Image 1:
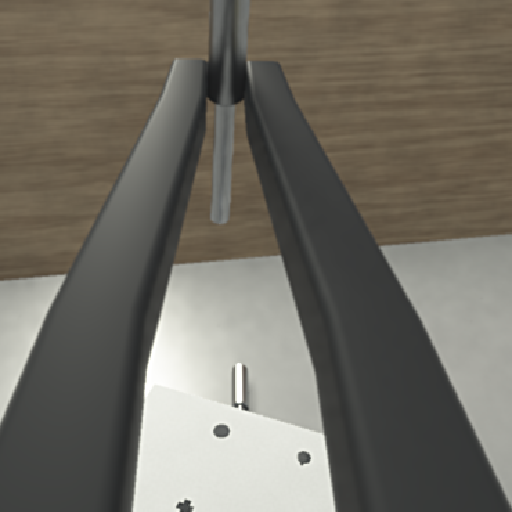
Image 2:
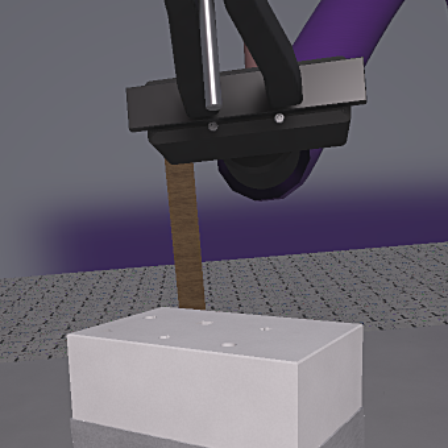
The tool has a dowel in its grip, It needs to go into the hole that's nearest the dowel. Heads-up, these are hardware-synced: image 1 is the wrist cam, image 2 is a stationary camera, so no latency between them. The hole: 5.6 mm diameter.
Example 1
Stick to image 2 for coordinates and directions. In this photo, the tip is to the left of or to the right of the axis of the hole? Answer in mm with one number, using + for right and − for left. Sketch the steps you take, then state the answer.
Tip at (214, 108), hole at (228, 344)
Gap along the axis ≈ 79.3 mm
Pushed straight in, it lands at (220, 344)
Its miss has a component of 8.4 px left
Scale that way ≈ 2.86 px/mm
Offset = 8.4 / 2.86 = 2.9 mm
Answer: -2.9
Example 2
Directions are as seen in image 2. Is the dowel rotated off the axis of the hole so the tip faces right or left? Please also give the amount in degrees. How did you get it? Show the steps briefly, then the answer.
Tip at (214, 108)
30 mm back along its center line: (207, 16)
If it were straight, that would be at (211, 9)
The difference has a component of 4.8 px left
At about 3.11 px/mm, that's 4.8 / 3.11 = 1.5 mm
Its tail end leans asin(1.5 / 30) = 3° that way, so its tip points right
Answer: 3° right
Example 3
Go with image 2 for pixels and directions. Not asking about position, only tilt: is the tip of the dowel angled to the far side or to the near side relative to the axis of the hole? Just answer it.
near side
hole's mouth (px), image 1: (221, 431)
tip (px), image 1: (219, 218)
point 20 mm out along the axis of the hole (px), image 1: (218, 382)
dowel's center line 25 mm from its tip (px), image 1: (223, 147)
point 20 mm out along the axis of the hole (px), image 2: (227, 288)
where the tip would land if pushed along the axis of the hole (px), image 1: (230, 430)
